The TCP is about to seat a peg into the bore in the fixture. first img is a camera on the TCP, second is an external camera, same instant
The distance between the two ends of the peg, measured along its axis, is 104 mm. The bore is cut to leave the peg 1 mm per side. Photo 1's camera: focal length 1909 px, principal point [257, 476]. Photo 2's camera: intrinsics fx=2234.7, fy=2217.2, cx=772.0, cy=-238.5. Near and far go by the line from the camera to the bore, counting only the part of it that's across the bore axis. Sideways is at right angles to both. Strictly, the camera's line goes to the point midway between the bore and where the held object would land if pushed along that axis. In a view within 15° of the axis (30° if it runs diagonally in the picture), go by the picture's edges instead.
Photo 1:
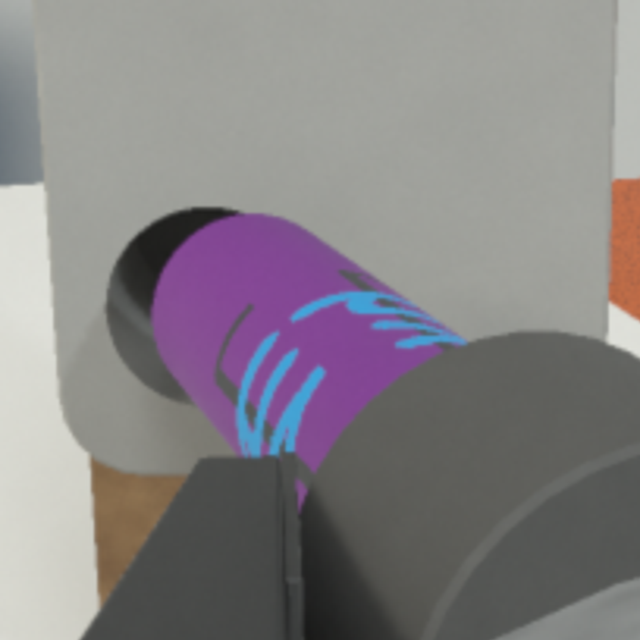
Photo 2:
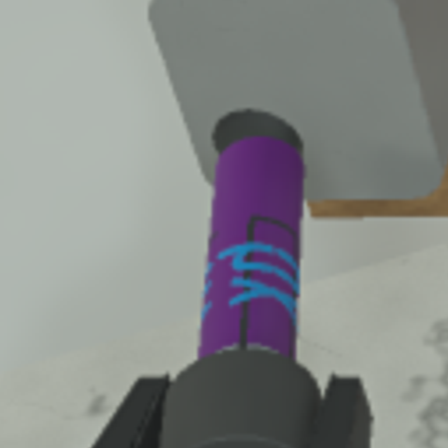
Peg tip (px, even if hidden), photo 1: [245, 308]
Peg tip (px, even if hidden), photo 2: [260, 164]
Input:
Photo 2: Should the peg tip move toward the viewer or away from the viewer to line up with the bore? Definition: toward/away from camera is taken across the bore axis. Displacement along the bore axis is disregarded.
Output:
Away
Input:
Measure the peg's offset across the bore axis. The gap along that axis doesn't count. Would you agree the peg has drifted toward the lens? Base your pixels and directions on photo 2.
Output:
Yes
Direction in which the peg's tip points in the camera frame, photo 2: [-0.15, -0.51, 0.85]
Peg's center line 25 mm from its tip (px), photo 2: [255, 233]
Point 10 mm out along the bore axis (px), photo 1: [206, 330]
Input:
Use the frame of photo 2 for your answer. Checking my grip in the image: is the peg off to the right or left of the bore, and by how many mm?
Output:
Right, 2.6 mm
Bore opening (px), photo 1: [208, 308]
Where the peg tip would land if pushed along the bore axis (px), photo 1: [246, 286]
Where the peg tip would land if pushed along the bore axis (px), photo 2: [272, 136]
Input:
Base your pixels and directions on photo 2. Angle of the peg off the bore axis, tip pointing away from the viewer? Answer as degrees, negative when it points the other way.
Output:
+8
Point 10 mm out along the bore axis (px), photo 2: [246, 171]
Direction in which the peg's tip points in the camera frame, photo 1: [-0.25, -0.31, 0.92]
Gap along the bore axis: 10.4 mm
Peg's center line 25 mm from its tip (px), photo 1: [307, 366]
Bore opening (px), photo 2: [258, 144]
